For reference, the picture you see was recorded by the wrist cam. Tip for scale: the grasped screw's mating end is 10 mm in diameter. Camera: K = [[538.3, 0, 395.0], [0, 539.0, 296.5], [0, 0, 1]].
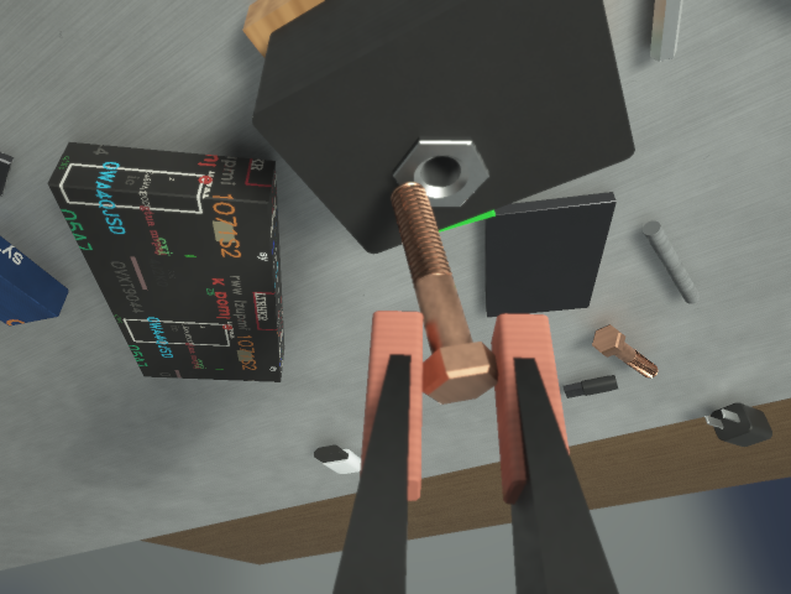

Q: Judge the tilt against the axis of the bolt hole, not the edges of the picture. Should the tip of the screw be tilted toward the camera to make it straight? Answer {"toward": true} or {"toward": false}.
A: {"toward": false}
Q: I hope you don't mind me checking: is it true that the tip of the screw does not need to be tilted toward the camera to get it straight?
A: Yes
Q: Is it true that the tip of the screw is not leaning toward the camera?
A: No
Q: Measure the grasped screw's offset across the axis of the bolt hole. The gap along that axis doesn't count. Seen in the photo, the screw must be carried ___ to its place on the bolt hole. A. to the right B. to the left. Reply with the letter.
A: A
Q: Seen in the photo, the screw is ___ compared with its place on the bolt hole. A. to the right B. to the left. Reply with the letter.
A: B
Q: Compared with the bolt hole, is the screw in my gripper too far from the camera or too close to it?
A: It's too far from the camera.
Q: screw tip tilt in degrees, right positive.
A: -9
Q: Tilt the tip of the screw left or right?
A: Right
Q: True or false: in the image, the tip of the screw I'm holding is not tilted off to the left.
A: False
